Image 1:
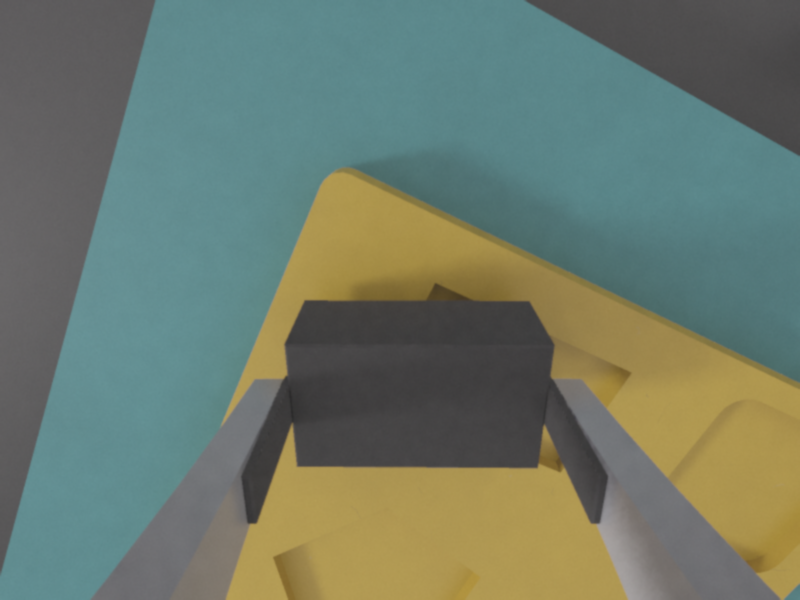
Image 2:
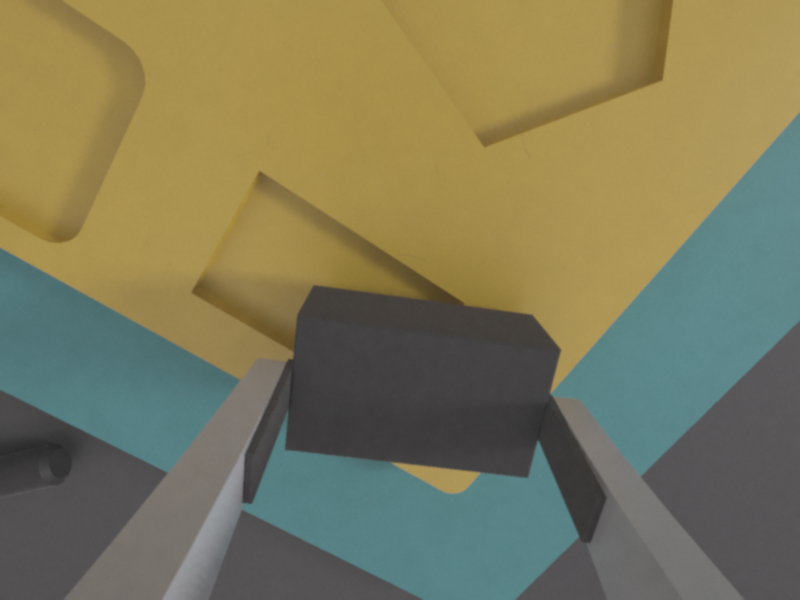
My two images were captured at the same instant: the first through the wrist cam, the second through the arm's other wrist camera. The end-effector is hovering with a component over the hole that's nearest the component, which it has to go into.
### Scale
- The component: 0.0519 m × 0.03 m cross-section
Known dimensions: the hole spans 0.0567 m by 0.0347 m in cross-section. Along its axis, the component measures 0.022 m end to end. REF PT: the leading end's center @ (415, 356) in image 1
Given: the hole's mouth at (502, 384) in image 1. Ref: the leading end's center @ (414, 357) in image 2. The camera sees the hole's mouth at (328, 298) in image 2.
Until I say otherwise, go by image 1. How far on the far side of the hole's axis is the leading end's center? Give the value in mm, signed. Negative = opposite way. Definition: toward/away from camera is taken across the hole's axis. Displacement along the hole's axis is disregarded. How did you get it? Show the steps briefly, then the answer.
Image 1: leading end at (415, 356), hole at (502, 384)
Image 2: leading end at (414, 357), hole at (328, 298)
Let g be the gap along the axis, d the offset away from image 1's camera, and s the offset to the right in image 1
s ≈ -19.5 mm
In image 1 it looks -13.1 mm out along the axis: 0.53 g + 0.84 d + 0.12 s = -13.1
In image 2 it looks 6.0 mm out along the axis: 0.37 g - 0.82 d + 0.44 s = 6.0
Solving: g = 4.6 mm, d = -15.7 mm
Answer: -15.7

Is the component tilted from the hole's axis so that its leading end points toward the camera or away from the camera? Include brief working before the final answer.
Leading end at (415, 356)
20 mm back along its center line: (417, 404)
If it were straight, that would be at (418, 400)
The difference has a component of 4.1 px away from the camera
At about 4.23 px/mm, that's 4.1 / 4.23 = 1.0 mm
Its tail end leans asin(1.0 / 20) = 3° that way, so its leading end points toward the camera
Answer: toward

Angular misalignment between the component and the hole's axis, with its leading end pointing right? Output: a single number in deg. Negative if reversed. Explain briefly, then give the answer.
Leading end at (415, 356)
20 mm back along its center line: (417, 404)
If it were straight, that would be at (418, 400)
The difference has a component of 2.1 px left
At about 4.82 px/mm, that's 2.1 / 4.82 = 0.4 mm
Its tail end leans asin(0.4 / 20) = 1° that way, so its leading end points right
Answer: 1

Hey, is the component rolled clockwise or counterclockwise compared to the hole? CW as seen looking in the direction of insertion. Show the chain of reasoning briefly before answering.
Across its leading end, its midline runs from (311, 355) to (520, 356)
Matched to the hole, that would run from (318, 315) to (506, 394)
So it's rolled about 25° counterclockwise
Answer: counterclockwise
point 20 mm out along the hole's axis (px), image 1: (519, 430)
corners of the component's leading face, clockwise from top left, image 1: (307, 301), (526, 302), (515, 406), (315, 405)
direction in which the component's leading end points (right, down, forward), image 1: [0.01, -0.39, 0.92]
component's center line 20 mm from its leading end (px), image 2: (418, 397)
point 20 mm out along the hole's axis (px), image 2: (315, 331)
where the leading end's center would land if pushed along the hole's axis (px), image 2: (413, 349)
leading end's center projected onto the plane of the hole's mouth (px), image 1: (415, 348)
